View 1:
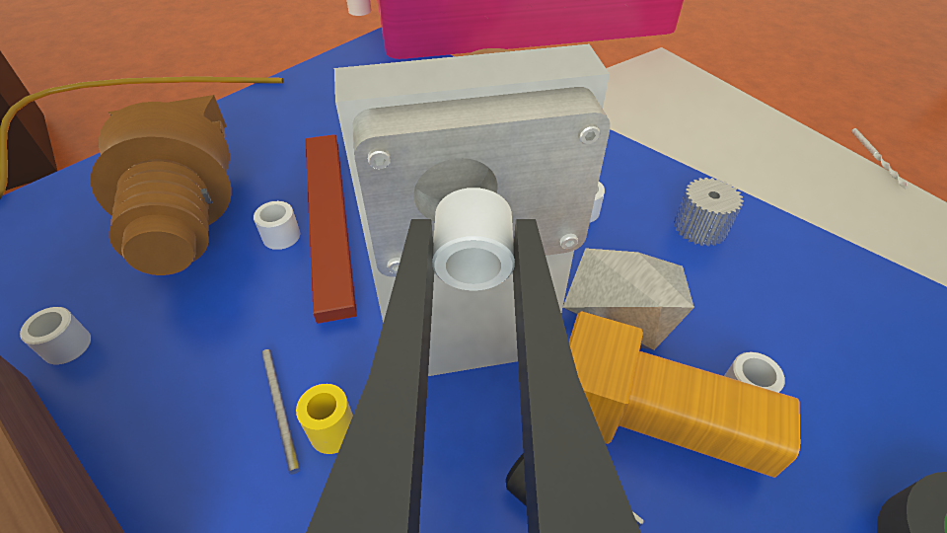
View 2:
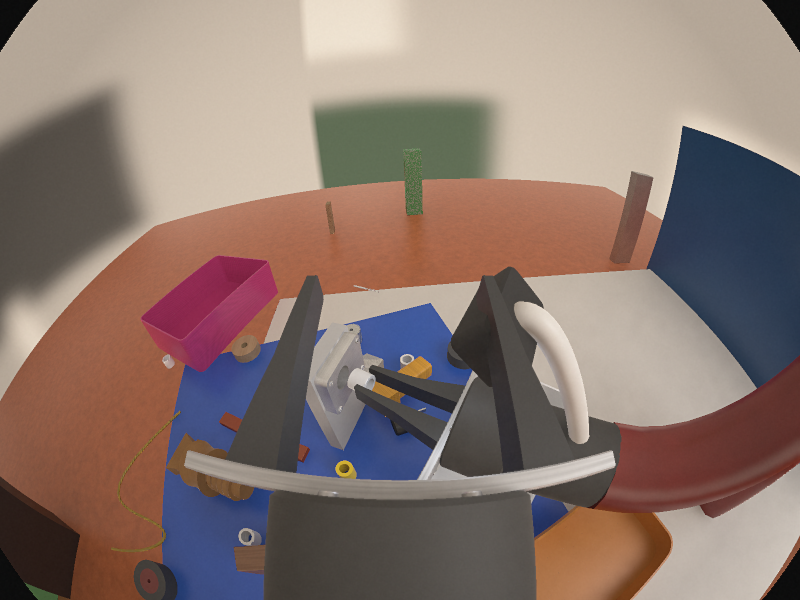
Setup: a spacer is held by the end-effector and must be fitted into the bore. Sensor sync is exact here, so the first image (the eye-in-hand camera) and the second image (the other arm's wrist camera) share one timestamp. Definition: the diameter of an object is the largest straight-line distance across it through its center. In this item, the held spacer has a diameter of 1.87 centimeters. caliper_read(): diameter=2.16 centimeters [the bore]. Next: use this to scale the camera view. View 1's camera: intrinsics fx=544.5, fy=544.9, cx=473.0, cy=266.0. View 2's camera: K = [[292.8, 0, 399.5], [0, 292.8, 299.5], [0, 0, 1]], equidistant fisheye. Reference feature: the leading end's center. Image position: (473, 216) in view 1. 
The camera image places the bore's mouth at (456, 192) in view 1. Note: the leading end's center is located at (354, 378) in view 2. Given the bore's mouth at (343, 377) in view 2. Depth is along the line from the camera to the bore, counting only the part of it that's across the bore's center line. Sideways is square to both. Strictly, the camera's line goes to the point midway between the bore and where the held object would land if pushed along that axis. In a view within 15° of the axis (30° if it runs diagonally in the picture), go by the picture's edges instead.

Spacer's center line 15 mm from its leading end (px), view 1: (473, 263)
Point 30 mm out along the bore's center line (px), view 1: (478, 282)
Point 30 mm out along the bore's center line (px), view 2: (375, 386)
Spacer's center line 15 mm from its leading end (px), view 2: (368, 385)
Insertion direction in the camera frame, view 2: [-0.95, -0.15, 0.28]
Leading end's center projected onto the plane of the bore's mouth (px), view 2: (344, 375)
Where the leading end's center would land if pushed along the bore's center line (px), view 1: (466, 193)
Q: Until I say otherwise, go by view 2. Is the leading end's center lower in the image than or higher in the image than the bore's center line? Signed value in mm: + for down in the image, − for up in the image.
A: -2.1
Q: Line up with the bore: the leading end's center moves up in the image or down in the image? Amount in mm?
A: Down, 2.1 mm
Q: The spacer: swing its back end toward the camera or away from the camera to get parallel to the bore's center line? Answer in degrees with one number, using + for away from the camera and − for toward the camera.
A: 5
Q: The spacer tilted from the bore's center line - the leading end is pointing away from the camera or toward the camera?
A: Away
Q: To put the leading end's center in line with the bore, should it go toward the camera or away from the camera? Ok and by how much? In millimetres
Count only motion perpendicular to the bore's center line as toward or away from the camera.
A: Toward, 1.9 mm
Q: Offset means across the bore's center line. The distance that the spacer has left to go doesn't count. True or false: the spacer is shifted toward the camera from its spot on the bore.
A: False
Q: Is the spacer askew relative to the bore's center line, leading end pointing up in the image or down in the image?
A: Up
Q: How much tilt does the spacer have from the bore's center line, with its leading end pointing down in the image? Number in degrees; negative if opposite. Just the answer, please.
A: -9
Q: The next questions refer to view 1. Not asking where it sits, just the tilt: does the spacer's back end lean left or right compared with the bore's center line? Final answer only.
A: Left
